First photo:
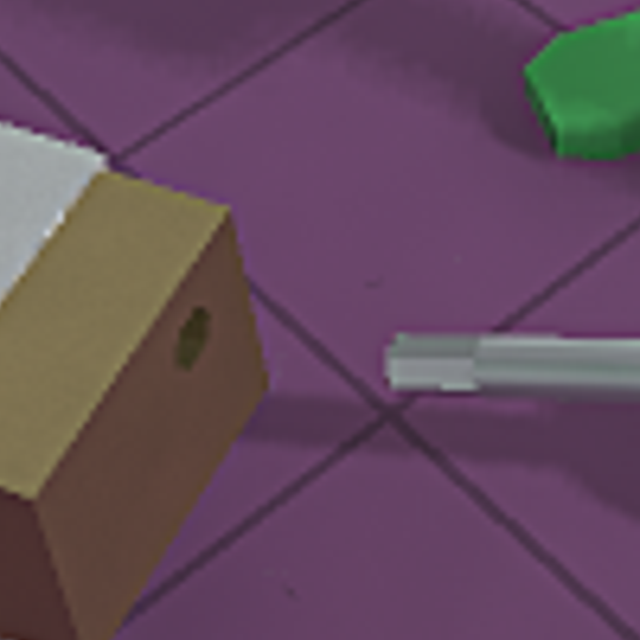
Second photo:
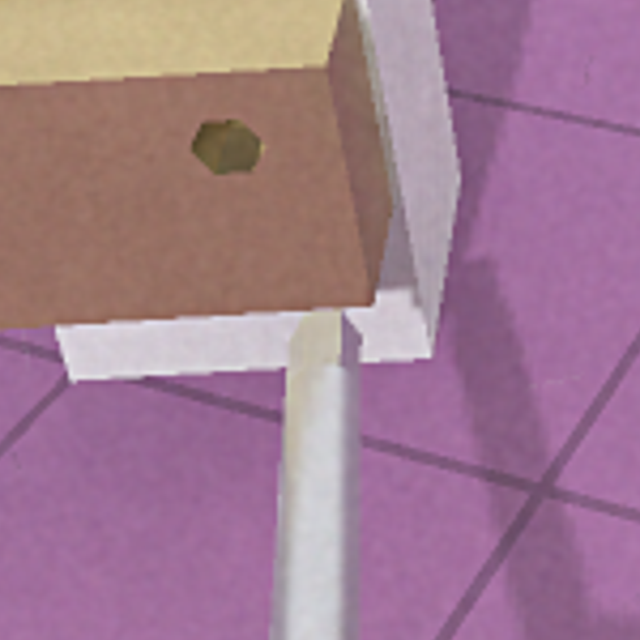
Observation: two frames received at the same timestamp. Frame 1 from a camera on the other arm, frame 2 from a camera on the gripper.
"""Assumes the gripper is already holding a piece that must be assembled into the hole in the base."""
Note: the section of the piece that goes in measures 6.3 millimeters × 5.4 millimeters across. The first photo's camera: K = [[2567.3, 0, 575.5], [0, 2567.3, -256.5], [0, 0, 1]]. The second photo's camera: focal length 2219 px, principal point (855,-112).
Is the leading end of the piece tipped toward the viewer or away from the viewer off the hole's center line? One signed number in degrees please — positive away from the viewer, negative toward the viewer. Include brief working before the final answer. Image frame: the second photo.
If it were straight, the piece would be seen about 43° from end-on
It's seen about 30° from end-on
Its tail end leans 43 - 30 = 13° toward the viewer, so its leading end points away from the viewer
=> 13
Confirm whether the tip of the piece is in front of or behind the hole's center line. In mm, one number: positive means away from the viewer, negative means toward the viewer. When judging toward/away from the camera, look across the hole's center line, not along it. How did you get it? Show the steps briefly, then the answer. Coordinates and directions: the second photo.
The second photo: leading end at (325,336), hole at (227,147)
The first photo: leading end at (395,364), hole at (192,338)
Let g be the gap along the axis, d the offset away from the second photo's camera, and s the offset to the right in the second photo
s ≈ 12.6 mm
In the second photo it looks 13.7 mm out along the axis: 0.63 g + 0.77 d - 0.04 s = 13.7
In the first photo it looks 20.6 mm out along the axis: 0.91 g + 0.25 d + 0.34 s = 20.6
Solving: g = 16.6 mm, d = 4.9 mm
=> 4.9
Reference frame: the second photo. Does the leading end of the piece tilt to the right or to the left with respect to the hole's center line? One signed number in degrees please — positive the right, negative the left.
-5
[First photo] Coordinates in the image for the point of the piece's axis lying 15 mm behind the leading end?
(531,368)
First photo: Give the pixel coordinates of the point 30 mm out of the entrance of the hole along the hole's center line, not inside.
(461,426)
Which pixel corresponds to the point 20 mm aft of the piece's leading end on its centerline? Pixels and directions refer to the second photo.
(320,463)
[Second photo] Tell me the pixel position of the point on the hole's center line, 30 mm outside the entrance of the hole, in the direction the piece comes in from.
(157,375)
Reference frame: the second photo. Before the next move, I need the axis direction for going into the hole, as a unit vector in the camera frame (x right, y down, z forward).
[-0.05, -0.52, 0.86]
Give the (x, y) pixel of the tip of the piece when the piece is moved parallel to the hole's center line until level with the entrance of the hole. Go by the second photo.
(352,214)
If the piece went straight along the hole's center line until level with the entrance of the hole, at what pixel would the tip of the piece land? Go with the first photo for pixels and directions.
(253,318)
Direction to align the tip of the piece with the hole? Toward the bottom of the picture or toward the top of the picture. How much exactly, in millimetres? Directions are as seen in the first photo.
3.8 mm down
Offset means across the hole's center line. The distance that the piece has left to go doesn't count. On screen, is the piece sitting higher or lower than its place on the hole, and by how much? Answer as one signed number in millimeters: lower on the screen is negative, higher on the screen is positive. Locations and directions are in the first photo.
+3.8 mm
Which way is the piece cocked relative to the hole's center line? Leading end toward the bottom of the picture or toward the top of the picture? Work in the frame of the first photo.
Down
